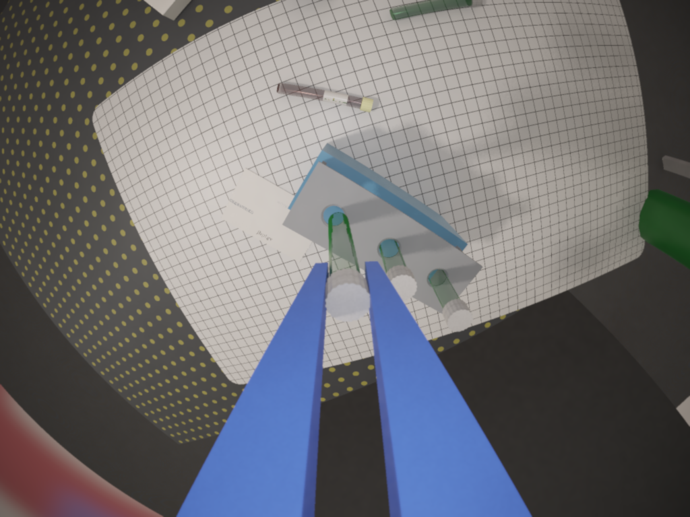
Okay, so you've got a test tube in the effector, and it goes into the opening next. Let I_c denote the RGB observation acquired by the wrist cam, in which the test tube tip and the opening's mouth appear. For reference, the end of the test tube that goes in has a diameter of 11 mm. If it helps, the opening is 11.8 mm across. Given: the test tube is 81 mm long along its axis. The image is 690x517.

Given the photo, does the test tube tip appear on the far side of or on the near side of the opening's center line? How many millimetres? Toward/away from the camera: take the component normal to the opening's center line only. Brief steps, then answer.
Leading end at [338, 221], opening at [333, 216]
Gap along the axis ≈ 6.5 mm
Pushed straight in, it lands at [338, 217]
Its miss has a component of 1.2 px to the far side
Scale that way ≈ 1.73 px/mm
Offset = 1.2 / 1.73 = 0.7 mm
Answer: far side, 0.7 mm
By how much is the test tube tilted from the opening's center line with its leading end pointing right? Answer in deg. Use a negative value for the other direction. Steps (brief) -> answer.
Leading end at [338, 221]
50 mm back along its center line: [343, 260]
If it were straight, that would be at [336, 261]
The difference has a component of 6.5 px right
At about 2.59 px/mm, that's 6.5 / 2.59 = 2.5 mm
Its tail end leans asin(2.5 / 50) = 3° that way, so its leading end points left
Answer: -3
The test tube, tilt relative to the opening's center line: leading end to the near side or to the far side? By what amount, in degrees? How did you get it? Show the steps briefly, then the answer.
If it were straight, the test tube would be seen about 18° from end-on
It's seen about 18° from end-on
Its tail end leans 18 - 18 = 0°
Answer: 0°
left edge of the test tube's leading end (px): [329, 221]
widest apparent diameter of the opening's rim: 21 px
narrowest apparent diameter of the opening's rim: 20 px
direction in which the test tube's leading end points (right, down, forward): [-0.06, -0.41, 0.91]
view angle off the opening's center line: 17°
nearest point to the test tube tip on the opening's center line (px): [333, 220]
